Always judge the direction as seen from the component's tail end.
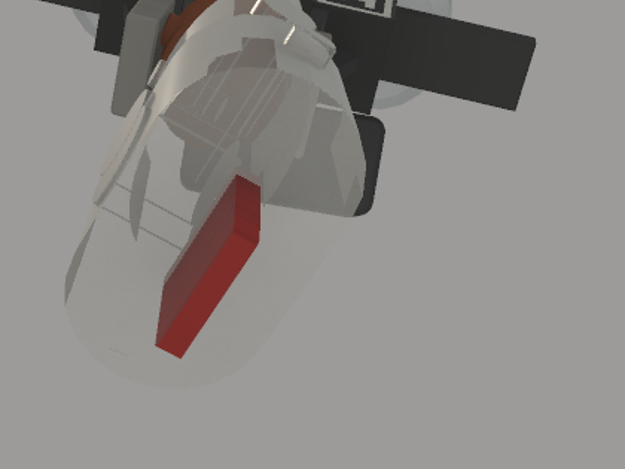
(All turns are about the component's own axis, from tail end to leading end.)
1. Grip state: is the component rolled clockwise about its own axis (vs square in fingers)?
No

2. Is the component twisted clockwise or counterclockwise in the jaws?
Counterclockwise
